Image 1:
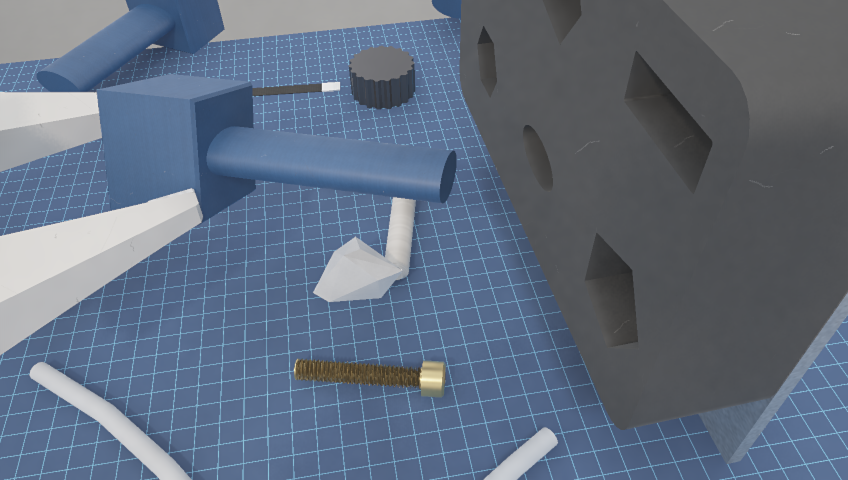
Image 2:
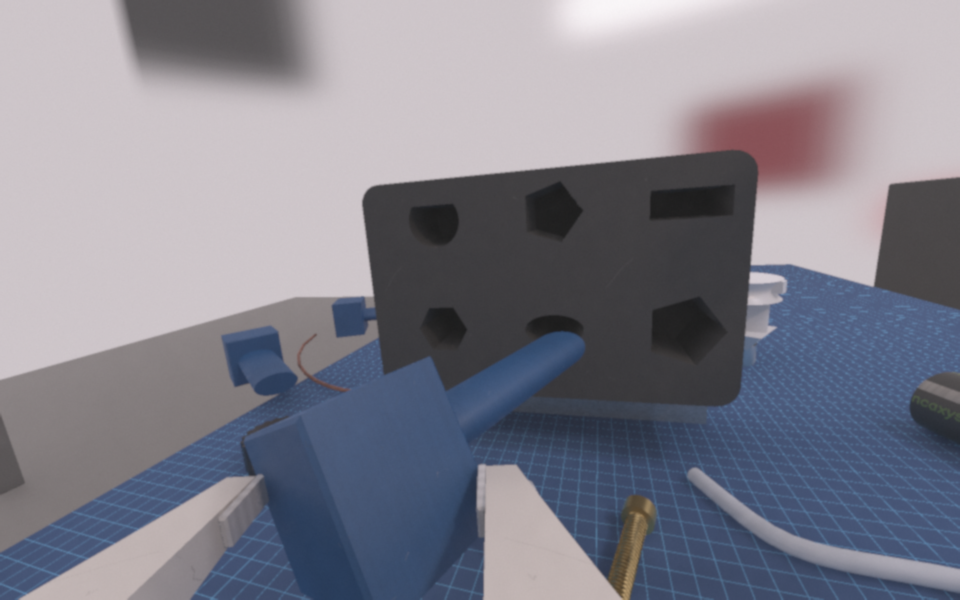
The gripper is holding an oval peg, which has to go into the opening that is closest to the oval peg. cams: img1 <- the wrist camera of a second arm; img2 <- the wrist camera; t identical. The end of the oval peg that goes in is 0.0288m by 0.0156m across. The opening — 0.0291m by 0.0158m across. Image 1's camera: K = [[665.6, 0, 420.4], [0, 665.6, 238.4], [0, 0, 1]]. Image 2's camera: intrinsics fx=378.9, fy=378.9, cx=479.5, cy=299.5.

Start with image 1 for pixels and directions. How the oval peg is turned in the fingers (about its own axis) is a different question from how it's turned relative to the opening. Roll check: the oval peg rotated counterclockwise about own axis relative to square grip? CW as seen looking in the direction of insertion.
Yes
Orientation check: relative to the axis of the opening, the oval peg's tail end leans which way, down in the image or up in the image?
Up
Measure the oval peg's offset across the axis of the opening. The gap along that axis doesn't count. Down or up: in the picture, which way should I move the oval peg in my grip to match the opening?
up
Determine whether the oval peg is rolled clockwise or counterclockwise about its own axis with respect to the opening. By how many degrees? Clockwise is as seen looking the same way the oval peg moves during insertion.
Counterclockwise, 26 degrees
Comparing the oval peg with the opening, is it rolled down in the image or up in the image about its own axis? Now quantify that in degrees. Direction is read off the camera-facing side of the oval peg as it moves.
Up, 26 degrees
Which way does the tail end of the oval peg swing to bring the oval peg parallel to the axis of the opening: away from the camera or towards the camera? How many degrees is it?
Towards, 20 degrees
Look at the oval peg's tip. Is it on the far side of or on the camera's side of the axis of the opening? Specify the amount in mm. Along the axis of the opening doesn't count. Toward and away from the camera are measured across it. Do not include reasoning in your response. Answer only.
Camera's side, 1.8 mm
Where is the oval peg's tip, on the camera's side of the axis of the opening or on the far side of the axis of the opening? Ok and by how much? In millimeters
Camera's side, 1.8 mm
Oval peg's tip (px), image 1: (448, 176)
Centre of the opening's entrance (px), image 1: (537, 157)
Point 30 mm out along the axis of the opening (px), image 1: (447, 171)
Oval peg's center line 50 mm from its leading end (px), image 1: (300, 158)
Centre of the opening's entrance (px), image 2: (554, 330)
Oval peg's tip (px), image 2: (555, 351)
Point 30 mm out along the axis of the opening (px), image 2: (549, 350)
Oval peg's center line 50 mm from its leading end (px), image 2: (479, 401)
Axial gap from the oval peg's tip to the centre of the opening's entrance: 30.3 mm
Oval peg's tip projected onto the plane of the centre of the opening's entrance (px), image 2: (559, 330)
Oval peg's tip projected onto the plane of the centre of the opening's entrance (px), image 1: (539, 162)
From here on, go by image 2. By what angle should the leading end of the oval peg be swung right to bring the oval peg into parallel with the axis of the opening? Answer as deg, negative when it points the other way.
-24
